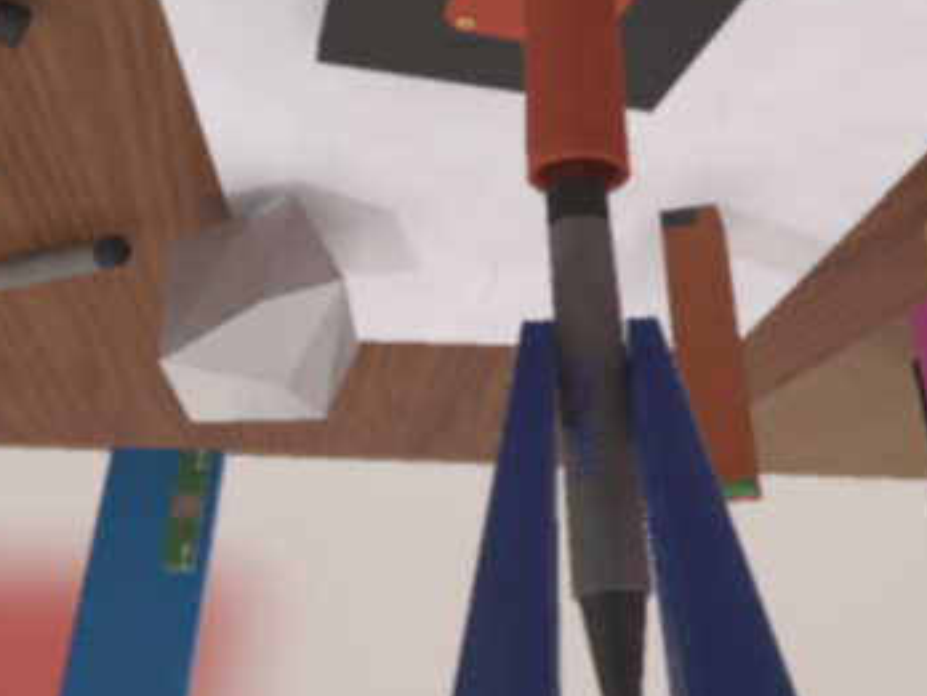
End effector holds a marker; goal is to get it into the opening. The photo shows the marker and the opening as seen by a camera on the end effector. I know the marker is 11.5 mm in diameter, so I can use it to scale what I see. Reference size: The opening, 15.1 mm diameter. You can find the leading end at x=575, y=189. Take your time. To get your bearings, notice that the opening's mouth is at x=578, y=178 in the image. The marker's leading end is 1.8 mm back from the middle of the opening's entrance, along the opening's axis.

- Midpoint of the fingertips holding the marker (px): x=590, y=343
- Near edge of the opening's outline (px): x=577, y=158
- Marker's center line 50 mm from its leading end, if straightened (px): x=589, y=486
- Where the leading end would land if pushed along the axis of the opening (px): x=575, y=180
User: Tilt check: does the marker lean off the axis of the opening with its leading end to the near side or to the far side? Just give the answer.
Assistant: Far side
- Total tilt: 6 degrees
